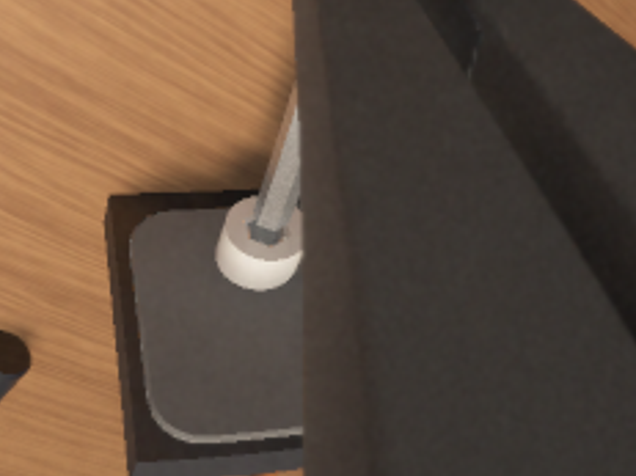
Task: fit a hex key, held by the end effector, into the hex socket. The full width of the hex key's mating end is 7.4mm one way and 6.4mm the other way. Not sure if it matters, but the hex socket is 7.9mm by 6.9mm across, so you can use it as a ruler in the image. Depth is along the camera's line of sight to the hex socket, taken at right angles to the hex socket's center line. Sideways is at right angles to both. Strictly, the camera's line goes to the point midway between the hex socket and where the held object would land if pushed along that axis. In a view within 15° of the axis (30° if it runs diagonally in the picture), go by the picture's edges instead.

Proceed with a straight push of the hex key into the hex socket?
Yes. It's lined up and straight, so push it straight in.
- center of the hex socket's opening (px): x=267, y=227
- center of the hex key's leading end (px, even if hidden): x=270, y=218
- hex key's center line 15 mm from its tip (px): x=288, y=167
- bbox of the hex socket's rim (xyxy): [248, 213, 285, 242]
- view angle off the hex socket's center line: 40.3°
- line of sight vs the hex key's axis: 40.7°
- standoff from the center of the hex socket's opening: 3 mm
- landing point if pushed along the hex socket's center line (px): x=267, y=227
